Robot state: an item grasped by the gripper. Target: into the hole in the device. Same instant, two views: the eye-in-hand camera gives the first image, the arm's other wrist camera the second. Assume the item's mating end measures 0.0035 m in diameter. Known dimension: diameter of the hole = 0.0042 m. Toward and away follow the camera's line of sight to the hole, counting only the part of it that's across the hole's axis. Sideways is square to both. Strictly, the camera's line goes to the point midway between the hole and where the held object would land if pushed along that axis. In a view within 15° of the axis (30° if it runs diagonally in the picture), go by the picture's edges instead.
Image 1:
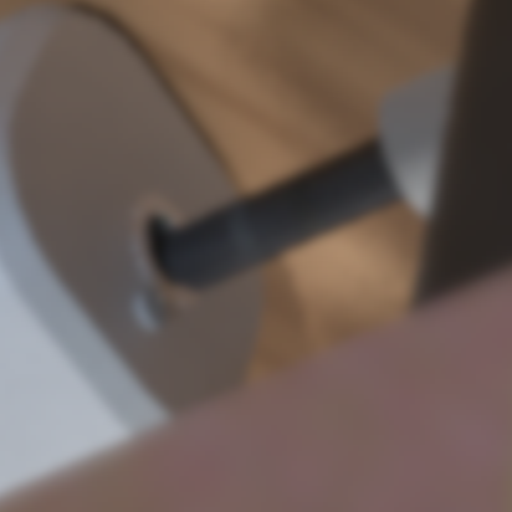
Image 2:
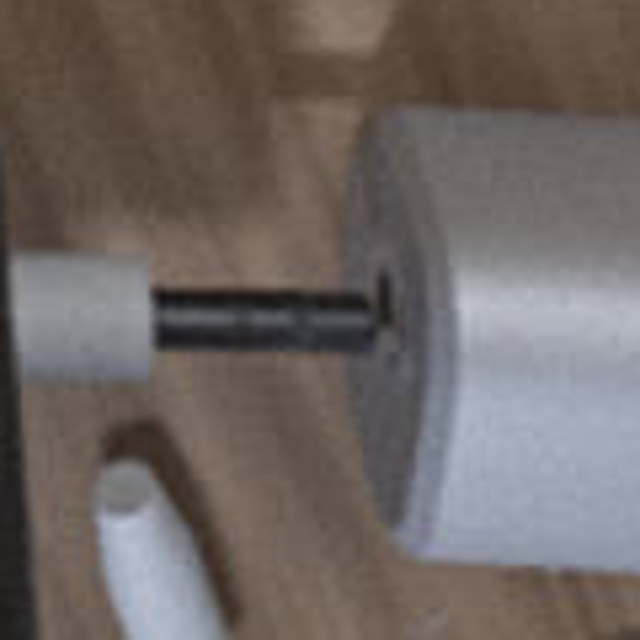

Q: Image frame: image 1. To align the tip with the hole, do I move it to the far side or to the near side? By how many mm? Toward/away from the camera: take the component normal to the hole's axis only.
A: far side, 1.8 mm
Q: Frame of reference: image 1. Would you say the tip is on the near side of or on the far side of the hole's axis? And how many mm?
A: near side, 1.8 mm
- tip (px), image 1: (178, 264)
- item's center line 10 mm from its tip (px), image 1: (347, 187)
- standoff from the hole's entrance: 1.2 mm
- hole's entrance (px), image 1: (167, 249)
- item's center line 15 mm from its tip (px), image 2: (127, 317)
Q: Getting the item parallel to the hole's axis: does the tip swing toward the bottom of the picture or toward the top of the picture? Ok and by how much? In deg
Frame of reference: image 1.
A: 0 deg
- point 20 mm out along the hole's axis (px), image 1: (507, 94)
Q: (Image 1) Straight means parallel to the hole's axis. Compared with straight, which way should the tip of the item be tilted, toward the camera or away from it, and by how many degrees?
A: Toward the camera, 2°
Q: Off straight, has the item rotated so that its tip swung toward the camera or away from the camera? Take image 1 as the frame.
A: Away from the camera
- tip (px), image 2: (372, 322)
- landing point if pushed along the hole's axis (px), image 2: (392, 323)
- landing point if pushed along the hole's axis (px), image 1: (158, 273)
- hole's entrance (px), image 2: (384, 296)
